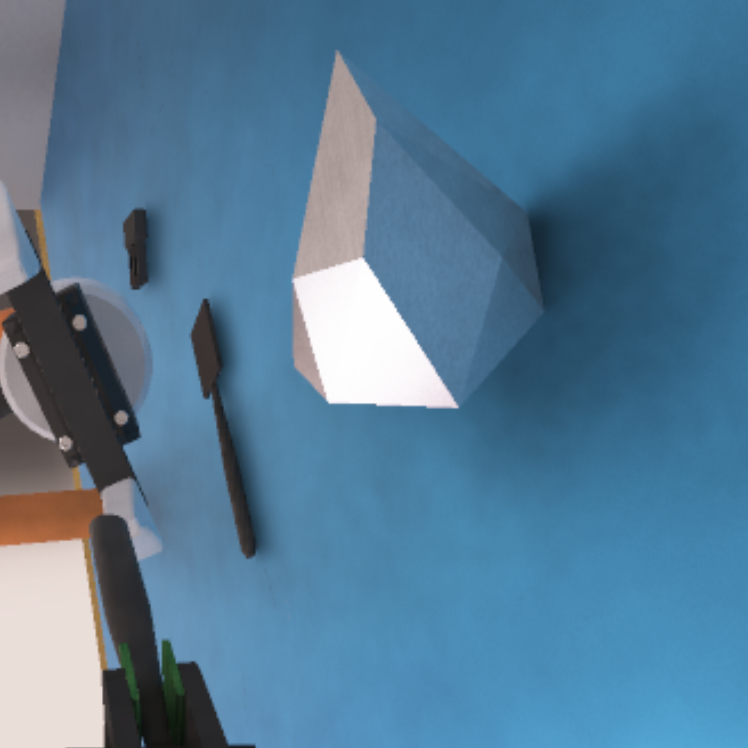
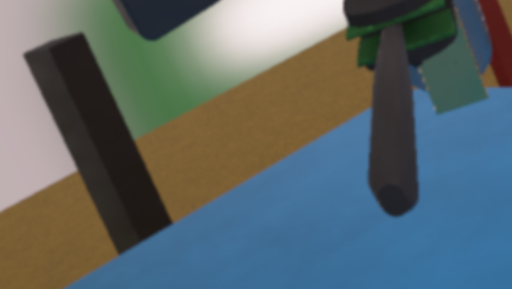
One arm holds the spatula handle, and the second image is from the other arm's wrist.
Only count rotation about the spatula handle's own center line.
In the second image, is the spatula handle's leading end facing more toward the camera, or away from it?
toward
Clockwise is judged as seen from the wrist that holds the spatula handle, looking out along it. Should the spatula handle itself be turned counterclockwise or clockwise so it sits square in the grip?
counterclockwise
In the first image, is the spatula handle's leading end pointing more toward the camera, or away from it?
away
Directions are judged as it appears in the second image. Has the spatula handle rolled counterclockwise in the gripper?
yes
